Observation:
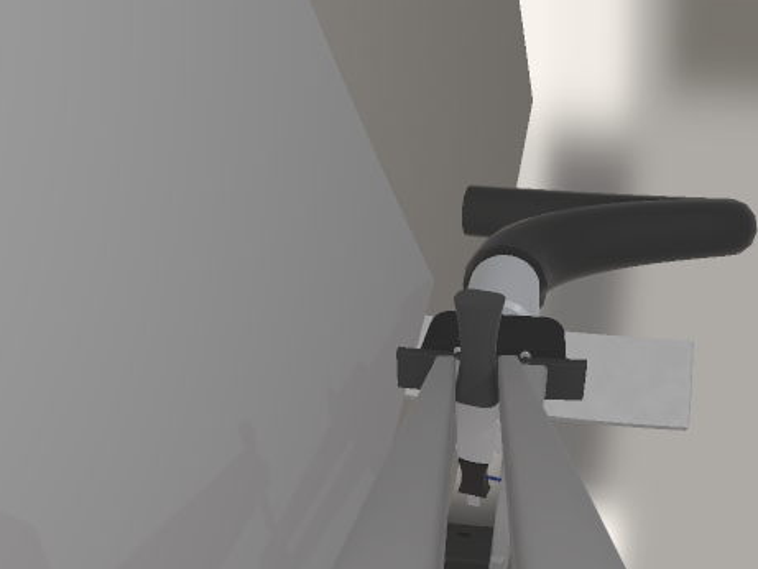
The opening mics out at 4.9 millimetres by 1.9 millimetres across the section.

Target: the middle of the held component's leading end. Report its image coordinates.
(473, 504)
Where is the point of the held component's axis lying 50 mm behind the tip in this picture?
(477, 379)
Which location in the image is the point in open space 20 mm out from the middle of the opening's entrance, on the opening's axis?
(464, 494)
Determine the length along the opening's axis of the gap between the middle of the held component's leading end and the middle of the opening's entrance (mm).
17.0 mm
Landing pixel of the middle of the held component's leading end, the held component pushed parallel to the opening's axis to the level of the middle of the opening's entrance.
(472, 538)
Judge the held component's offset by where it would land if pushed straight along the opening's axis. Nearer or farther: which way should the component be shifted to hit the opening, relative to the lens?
Farther
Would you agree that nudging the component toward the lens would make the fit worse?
Yes
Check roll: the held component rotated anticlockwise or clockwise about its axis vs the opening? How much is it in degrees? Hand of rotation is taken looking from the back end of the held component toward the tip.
Hard to tell from this view: somewhere between 48 degrees clockwise and 5 degrees clockwise. A closer look or another angle would help.
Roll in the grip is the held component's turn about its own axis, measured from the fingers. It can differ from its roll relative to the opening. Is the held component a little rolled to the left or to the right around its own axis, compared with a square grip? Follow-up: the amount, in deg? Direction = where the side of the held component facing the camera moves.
Unclear from this view: somewhere between 55 degrees left and 11 degrees left. I'd look again from closer, or from another side.
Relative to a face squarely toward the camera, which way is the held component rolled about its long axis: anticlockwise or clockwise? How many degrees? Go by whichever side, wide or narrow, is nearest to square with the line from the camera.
Can't tell exactly from this view: somewhere between 33 degrees clockwise and 11 degrees anticlockwise. I'd look again from closer, or from another side.
